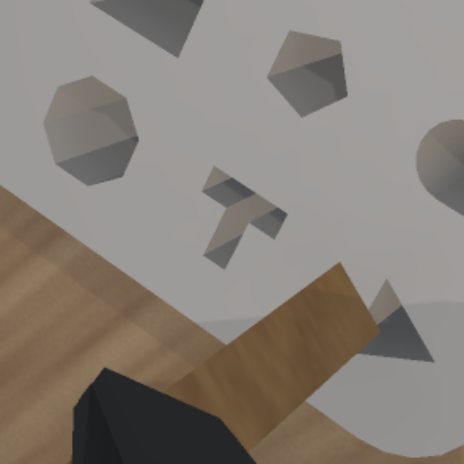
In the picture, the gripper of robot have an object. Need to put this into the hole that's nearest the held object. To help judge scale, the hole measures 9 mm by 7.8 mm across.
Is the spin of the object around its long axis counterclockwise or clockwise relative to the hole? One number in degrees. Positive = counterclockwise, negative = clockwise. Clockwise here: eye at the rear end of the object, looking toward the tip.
0
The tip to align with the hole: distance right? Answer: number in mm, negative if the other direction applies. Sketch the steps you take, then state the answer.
Tip at (342, 304), hole at (388, 331)
Gap along the axis ≈ 5.3 mm
Pushed straight in, it lands at (363, 289)
Its miss has a component of 26.7 px left
Scale that way ≈ 10.21 px/mm
Offset = 26.7 / 10.21 = 2.6 mm
Answer: 2.6
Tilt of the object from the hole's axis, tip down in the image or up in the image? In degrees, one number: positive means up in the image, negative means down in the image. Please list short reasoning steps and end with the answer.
Tip at (342, 304)
20 mm back along its center line: (248, 381)
If it were straight, that would be at (248, 374)
The difference has a component of 6.8 px down in the image
At about 11.74 px/mm, that's 6.8 / 11.74 = 0.6 mm
Its rear end leans asin(0.6 / 20) = 2° that way, so its tip points up in the image
Answer: 2
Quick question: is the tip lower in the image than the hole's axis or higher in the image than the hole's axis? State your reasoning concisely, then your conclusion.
Tip at (342, 304), hole at (388, 331)
Gap along the axis ≈ 5.3 mm
Pushed straight in, it lands at (363, 289)
Its miss has a component of 36.8 px up in the image
Scale that way ≈ 10.0 px/mm
Offset = 36.8 / 10.0 = 3.7 mm
Answer: Higher
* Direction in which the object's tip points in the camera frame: [0.52, -0.24, 0.82]
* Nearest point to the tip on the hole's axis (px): (368, 347)
